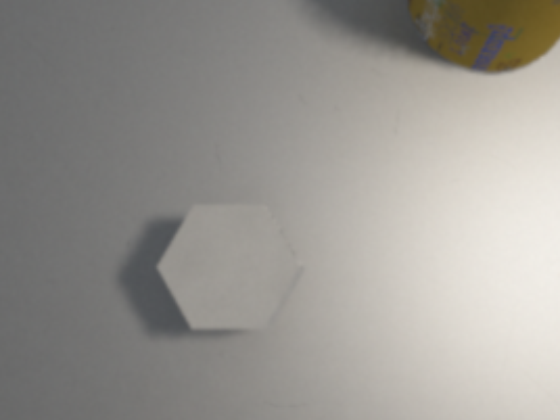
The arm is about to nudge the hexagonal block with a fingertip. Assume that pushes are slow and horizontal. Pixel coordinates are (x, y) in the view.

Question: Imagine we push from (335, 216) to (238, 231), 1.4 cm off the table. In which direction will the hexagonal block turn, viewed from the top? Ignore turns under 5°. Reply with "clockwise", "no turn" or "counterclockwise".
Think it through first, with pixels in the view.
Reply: In the view, it goes mostly left.
The center of mass is at (235, 268).
The push's line passes above the center of mass.
Pushing left, above the center of mass, turns it counterclockwise.
Answer: counterclockwise
